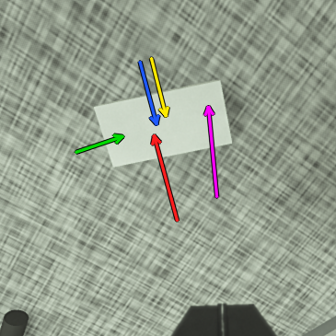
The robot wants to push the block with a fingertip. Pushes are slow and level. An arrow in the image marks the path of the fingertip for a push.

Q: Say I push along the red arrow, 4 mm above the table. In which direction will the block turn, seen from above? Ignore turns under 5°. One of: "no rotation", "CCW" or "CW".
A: CW
